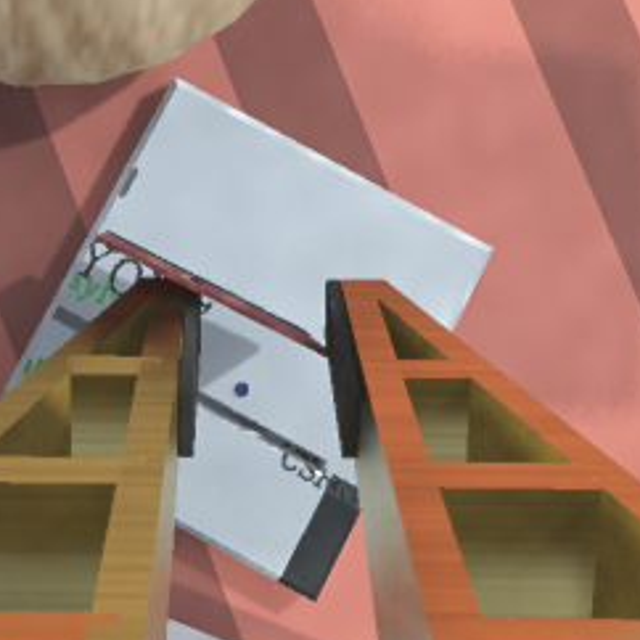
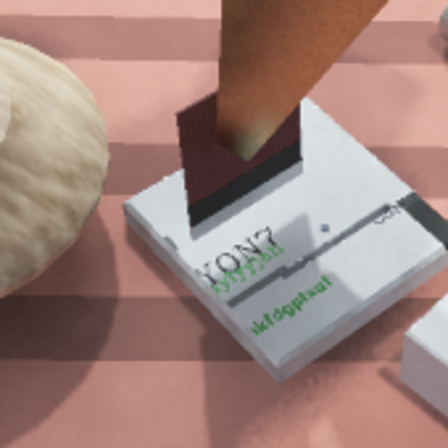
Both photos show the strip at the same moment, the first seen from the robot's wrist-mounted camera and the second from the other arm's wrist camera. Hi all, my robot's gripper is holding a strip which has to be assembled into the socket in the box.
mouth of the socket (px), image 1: [228, 415]
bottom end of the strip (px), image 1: [203, 281]
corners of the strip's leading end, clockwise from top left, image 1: [109, 229], [300, 326], [296, 333], [106, 236]
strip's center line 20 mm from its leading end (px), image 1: [210, 290]
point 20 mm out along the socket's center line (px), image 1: [230, 447]
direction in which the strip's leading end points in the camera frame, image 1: [-0.06, 0.15, 0.99]
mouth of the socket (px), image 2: [337, 239]
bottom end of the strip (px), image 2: [248, 205]
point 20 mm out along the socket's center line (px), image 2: [338, 176]
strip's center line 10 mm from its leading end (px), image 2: [245, 171]
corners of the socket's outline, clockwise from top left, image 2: [279, 273], [386, 203], [392, 207], [284, 278]
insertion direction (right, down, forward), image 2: [-0.04, 0.63, 0.77]
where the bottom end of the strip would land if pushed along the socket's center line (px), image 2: [249, 225]
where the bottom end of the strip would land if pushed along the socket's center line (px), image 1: [203, 277]
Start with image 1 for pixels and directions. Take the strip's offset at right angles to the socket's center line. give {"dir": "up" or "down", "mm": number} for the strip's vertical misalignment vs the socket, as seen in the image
{"dir": "up", "mm": 18.4}
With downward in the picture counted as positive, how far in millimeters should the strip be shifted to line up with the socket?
+18.4 mm
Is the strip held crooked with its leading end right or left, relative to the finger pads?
left
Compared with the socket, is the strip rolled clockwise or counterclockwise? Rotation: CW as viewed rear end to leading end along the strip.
counterclockwise
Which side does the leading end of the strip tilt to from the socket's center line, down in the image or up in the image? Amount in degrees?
2° down
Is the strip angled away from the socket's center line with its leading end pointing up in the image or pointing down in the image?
down
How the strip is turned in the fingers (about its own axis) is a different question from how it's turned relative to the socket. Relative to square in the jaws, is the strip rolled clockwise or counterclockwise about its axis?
clockwise
